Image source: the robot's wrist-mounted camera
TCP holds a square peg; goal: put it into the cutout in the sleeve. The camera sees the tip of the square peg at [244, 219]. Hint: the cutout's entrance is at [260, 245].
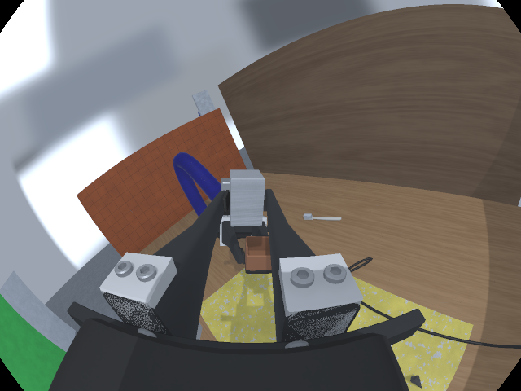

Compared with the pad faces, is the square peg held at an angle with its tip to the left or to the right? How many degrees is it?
5° left
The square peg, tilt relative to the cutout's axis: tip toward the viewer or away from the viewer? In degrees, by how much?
7° toward
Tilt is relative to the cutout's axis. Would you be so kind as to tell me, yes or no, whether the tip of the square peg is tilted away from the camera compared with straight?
No
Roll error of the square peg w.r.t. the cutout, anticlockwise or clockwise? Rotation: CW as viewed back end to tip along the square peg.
Anticlockwise
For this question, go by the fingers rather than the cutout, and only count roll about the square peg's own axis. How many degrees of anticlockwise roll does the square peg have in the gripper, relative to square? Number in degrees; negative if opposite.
10
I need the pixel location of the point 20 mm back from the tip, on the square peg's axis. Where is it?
[245, 193]
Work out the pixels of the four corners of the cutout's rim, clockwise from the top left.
[247, 237], [271, 237], [275, 255], [248, 255]
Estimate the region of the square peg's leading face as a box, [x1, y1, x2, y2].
[230, 212, 260, 226]
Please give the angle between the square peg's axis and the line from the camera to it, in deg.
60
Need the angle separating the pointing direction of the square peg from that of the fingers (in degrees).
90
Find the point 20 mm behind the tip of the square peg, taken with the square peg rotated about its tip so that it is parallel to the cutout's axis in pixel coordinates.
[246, 195]
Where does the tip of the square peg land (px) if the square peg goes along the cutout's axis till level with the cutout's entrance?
[243, 246]
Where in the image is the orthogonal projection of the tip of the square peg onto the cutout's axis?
[264, 218]
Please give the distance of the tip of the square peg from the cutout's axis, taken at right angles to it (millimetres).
14.5
